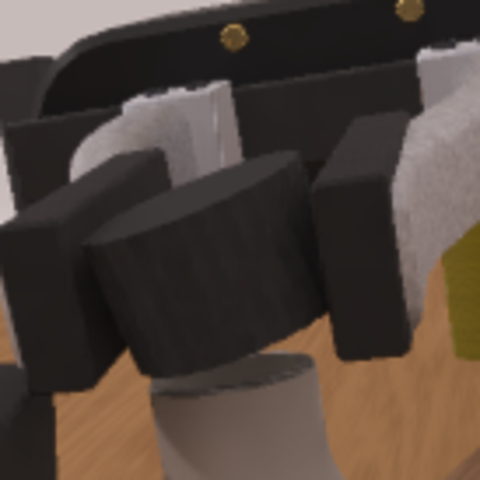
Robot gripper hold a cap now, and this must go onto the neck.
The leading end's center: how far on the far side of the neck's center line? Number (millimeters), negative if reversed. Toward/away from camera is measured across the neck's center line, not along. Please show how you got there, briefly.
Leading end at (243, 325), neck at (231, 370)
Gap along the axis ≈ 6.2 mm
Pushed straight on, it lands at (252, 381)
Its miss has a component of 14.2 px toward the camera
Scale that way ≈ 1.89 px/mm
Offset = 14.2 / 1.89 = 7.5 mm
So: -7.5
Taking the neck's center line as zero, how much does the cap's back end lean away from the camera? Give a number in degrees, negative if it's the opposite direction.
-5
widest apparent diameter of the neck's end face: 169 px
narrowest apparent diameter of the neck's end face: 34 px
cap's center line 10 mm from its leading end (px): (207, 239)
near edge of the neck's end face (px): (233, 389)
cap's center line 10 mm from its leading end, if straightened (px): (228, 232)
